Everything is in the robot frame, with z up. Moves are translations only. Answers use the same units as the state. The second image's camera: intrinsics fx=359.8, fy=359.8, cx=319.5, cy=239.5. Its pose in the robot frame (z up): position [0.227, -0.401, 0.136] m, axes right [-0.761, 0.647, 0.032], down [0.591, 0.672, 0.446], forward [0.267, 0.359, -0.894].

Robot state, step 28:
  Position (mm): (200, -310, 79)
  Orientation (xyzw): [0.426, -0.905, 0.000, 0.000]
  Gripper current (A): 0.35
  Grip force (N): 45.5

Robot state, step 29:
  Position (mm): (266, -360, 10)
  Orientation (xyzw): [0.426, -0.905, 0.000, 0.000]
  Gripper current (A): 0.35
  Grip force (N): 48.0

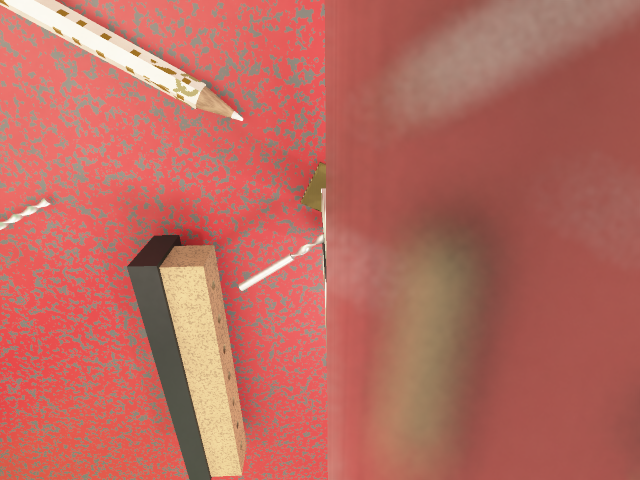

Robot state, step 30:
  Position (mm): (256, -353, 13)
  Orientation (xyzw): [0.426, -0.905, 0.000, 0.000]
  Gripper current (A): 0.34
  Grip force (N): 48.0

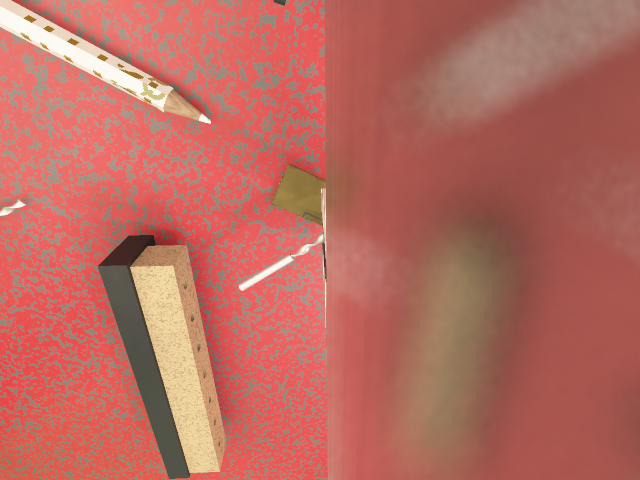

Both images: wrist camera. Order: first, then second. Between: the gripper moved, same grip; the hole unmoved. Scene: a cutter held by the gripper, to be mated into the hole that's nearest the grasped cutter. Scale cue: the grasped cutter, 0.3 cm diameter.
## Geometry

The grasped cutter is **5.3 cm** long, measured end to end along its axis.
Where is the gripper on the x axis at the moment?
256 mm
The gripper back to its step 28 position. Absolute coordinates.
(200, -310, 79)
